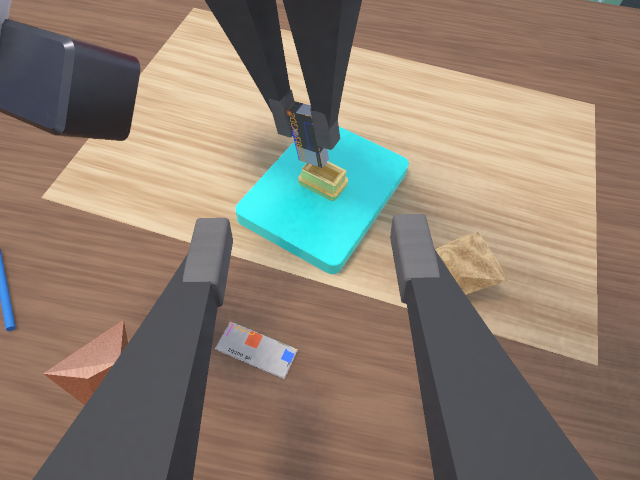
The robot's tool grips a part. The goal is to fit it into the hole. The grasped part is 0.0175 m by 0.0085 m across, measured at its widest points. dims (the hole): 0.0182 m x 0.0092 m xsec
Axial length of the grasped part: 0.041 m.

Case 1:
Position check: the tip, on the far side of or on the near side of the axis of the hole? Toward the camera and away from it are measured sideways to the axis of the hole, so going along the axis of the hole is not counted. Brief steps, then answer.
Tip at [313, 159], hole at [324, 169]
Gap along the axis ≈ 4.4 mm
Pushed straight in, it lands at [313, 164]
Its miss has a component of 4.1 px to the far side
Scale that way ≈ 1.18 px/mm
Offset = 4.1 / 1.18 = 3.5 mm
Answer: Far side
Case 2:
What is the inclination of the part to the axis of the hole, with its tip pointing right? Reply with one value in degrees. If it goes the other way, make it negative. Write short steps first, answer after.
Tip at [313, 159]
30 mm back along its center line: [306, 123]
If it were straight, that would be at [316, 124]
The difference has a component of 10.4 px left
At about 1.71 px/mm, that's 10.4 / 1.71 = 6.1 mm
Its top leans asin(6.1 / 30) = 12° that way, so its tip points right
Answer: 12
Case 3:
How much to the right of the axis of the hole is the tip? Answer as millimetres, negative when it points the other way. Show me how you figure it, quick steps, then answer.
Tip at [313, 159], hole at [324, 169]
Gap along the axis ≈ 4.4 mm
Pushed straight in, it lands at [313, 164]
Its miss has a component of 11.1 px left
Scale that way ≈ 1.56 px/mm
Offset = 11.1 / 1.56 = 7.1 mm
Answer: -7.1
